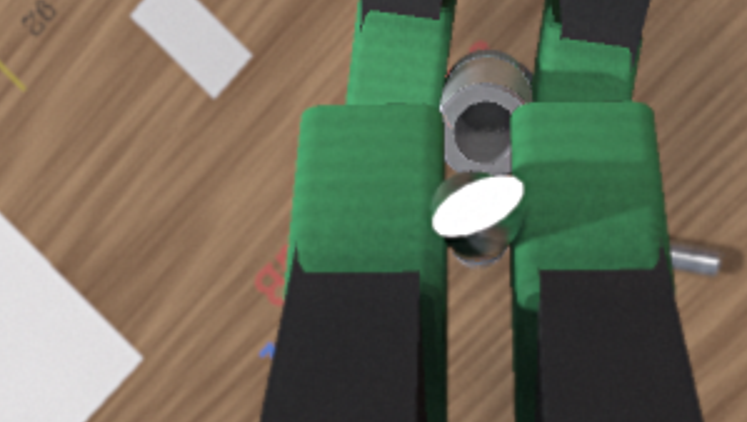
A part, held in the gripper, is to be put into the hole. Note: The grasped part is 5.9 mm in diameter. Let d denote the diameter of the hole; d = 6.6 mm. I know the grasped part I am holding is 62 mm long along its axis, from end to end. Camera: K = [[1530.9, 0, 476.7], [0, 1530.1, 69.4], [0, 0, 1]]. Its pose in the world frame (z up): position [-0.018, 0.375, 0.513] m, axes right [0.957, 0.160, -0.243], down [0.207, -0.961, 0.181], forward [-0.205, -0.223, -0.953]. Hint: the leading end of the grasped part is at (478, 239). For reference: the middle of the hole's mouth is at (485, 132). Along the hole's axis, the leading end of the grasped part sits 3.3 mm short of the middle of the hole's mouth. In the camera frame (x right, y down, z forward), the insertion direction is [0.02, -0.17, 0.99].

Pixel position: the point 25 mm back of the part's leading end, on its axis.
(478, 230)
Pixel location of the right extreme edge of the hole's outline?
(517, 132)
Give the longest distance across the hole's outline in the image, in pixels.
64
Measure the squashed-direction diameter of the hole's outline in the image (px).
62
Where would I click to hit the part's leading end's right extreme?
(501, 240)
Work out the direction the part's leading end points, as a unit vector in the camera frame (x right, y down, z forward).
[0.00, 0.14, 0.99]
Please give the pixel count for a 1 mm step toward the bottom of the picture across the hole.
9.5
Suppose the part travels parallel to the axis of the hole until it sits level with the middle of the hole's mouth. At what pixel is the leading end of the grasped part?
(479, 231)
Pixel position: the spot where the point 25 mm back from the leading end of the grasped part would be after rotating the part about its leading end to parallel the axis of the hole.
(474, 321)
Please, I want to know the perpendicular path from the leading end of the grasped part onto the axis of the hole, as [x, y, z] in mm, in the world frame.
[-1.1, 10.4, -0.3]
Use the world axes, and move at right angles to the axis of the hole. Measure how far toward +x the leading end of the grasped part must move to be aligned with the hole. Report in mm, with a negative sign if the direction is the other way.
-1.1
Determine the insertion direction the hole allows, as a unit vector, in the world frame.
[-0.22, -0.06, -0.97]
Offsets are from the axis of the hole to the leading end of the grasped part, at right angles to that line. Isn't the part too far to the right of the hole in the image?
No
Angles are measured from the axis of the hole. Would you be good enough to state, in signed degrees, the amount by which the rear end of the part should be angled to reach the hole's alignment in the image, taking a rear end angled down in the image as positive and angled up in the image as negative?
+18°
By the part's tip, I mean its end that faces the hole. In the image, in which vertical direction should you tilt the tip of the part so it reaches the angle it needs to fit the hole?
Up
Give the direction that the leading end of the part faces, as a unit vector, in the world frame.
[-0.17, -0.36, -0.92]
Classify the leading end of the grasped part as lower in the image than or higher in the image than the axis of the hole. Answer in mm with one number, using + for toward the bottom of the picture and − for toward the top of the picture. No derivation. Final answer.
10.4
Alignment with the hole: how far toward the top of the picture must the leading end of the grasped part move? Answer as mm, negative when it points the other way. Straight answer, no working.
10.4
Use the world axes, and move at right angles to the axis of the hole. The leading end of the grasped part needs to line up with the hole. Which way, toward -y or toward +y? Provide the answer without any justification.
+y
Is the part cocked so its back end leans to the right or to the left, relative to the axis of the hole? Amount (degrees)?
1° right
